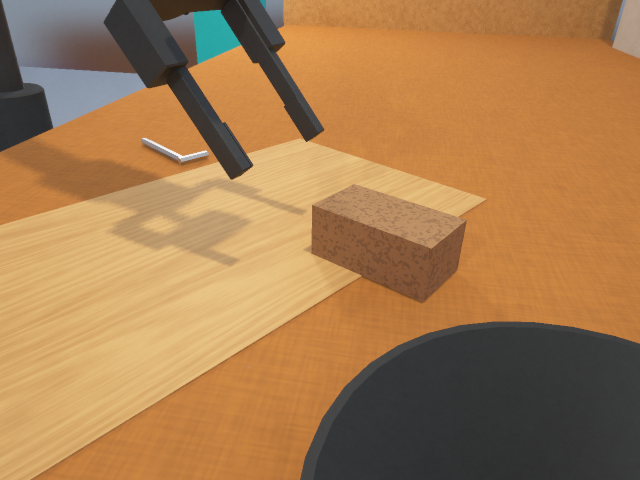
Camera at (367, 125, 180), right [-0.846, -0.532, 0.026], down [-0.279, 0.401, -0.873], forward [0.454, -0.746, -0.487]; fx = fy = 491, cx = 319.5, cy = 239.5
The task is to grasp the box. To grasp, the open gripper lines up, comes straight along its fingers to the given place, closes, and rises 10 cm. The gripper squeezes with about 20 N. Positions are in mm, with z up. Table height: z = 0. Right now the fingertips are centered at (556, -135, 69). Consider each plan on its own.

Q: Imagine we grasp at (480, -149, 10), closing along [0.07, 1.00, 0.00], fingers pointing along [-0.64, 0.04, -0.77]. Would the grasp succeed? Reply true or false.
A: true

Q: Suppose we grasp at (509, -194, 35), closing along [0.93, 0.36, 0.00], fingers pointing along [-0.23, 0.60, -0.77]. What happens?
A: The fingers miss it, and close on air.

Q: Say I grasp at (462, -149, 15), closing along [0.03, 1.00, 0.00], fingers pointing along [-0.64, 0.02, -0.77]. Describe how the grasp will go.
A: It's held firmly, and lifts cleanly.

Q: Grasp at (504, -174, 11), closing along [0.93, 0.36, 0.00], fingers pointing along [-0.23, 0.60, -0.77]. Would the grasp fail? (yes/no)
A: yes

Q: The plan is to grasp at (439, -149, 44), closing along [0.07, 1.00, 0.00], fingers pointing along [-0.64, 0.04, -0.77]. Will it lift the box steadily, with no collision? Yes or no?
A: No

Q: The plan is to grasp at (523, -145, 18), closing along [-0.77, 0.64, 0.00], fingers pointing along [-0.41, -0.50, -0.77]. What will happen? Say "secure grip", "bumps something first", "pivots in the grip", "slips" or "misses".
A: slips

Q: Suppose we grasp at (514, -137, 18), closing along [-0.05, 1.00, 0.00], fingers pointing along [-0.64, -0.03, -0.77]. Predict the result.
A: A finger hits the box on the way in.

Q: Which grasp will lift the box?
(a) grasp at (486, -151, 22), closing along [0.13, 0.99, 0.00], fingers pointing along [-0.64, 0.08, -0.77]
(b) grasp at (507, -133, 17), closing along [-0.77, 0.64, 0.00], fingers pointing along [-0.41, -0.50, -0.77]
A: (a)
